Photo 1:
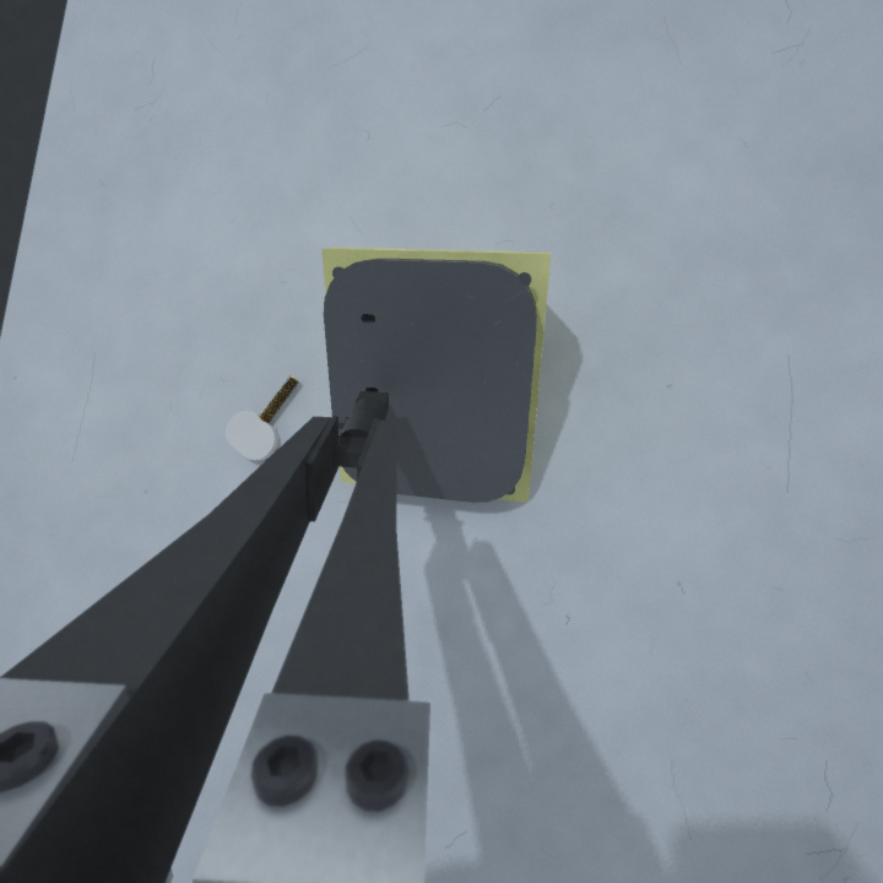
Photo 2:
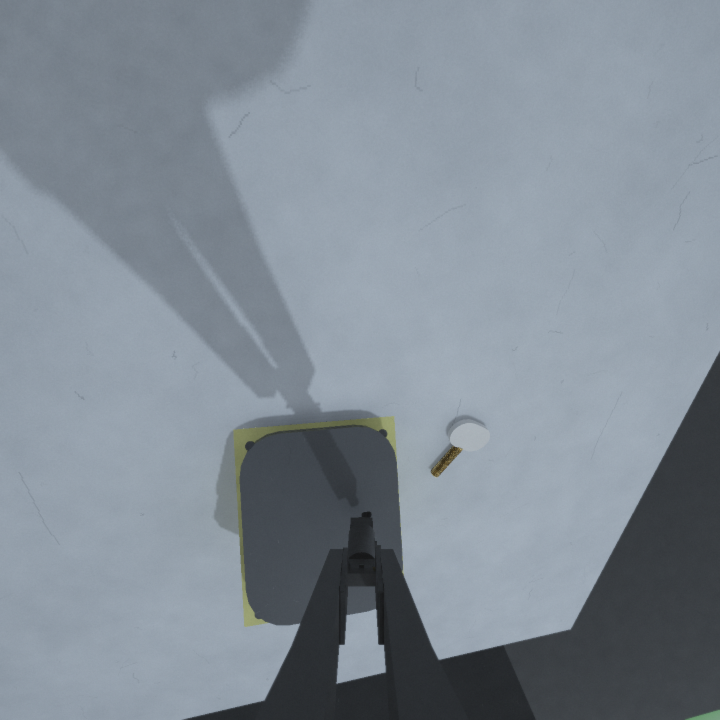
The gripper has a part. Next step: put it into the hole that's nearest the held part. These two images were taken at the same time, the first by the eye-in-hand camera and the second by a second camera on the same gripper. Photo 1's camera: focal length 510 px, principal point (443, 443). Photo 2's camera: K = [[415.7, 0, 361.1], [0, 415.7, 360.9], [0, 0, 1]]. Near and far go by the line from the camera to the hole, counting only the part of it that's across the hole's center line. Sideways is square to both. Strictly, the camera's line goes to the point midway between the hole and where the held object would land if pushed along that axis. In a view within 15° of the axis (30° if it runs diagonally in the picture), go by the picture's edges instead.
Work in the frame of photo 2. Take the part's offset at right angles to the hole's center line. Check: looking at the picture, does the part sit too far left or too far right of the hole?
Too far left

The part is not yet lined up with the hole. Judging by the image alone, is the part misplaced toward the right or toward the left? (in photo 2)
Toward the left

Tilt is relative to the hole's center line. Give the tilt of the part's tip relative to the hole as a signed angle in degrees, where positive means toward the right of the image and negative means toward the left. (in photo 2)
+10°
